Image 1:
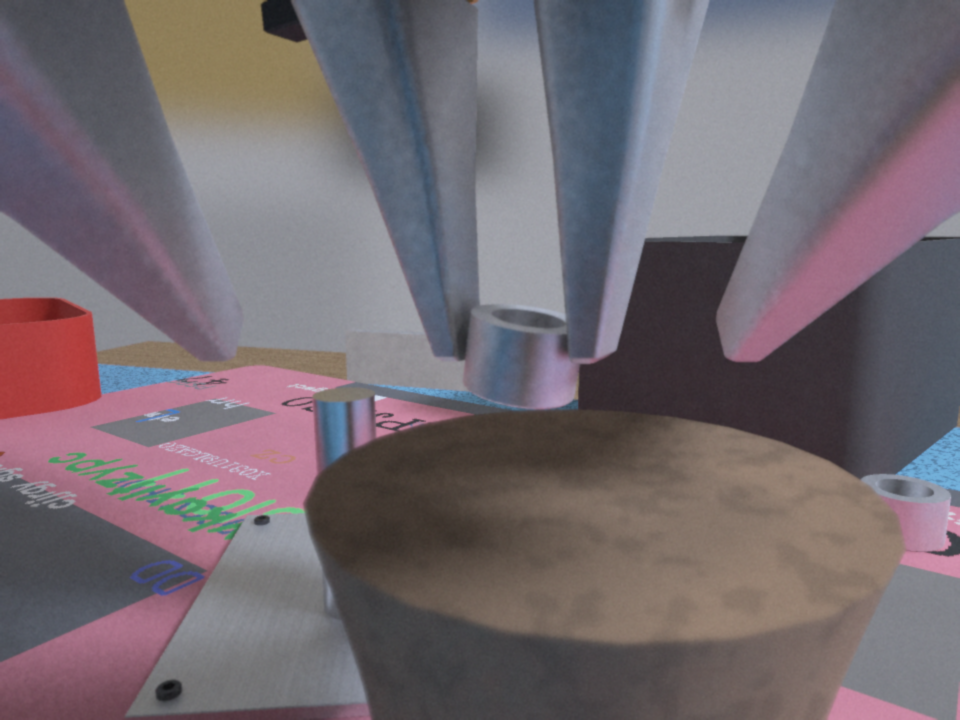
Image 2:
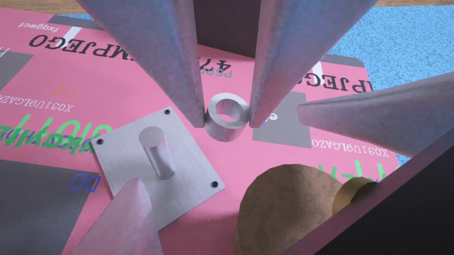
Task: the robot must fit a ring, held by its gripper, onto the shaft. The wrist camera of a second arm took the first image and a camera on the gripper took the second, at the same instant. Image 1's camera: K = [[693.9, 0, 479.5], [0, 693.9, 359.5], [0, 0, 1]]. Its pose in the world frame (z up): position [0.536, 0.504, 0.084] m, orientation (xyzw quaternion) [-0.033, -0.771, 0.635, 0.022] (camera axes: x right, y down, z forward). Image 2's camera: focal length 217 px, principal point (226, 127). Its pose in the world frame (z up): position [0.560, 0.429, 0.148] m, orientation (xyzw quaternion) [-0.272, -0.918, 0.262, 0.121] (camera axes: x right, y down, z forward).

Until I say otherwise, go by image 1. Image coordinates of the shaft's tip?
(343, 394)
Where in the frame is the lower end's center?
(518, 388)
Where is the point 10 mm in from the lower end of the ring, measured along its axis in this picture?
(525, 336)
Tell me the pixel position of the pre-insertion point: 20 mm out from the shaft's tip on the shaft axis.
(339, 296)
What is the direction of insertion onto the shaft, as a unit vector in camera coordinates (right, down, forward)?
[0.01, 0.98, 0.19]
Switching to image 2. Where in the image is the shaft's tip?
(151, 136)
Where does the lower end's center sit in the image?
(223, 124)
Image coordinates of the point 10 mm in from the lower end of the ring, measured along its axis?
(227, 114)
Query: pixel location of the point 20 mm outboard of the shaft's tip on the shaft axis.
(141, 112)
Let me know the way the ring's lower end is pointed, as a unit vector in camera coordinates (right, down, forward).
[-0.24, 0.52, 0.82]
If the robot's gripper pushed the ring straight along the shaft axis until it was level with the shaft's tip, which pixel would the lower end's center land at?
(222, 128)
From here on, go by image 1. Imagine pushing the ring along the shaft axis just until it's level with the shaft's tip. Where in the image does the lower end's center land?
(518, 409)
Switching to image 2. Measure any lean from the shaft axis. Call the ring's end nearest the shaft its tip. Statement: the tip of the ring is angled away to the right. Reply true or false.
false
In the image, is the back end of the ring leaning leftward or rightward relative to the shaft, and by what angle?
Rightward, 9°
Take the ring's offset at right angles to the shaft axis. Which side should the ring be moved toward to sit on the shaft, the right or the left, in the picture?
left
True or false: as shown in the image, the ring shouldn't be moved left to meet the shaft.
False
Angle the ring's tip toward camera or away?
toward
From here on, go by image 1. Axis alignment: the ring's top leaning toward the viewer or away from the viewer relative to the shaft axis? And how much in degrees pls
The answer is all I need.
6° toward
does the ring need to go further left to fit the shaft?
yes
